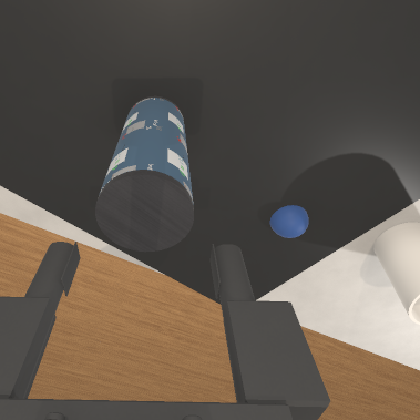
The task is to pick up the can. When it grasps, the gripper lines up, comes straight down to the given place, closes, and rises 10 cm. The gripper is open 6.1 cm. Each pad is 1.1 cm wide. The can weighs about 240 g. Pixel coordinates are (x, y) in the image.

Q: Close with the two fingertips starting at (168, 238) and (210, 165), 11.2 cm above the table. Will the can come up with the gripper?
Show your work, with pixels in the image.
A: Way in: clear.
The fingers overlap it by 2.2 cm from their tips.
They meet a corner or a slope.
That's too steep for friction to hold.
Answer: No.
